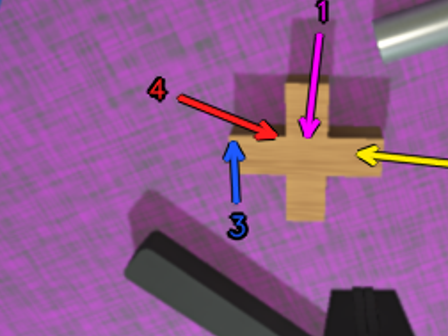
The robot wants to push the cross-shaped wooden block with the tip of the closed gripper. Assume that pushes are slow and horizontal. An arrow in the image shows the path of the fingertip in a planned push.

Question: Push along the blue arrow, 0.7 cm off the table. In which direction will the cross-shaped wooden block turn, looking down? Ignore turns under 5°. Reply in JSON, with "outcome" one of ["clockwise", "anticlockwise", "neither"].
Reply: {"outcome": "clockwise"}
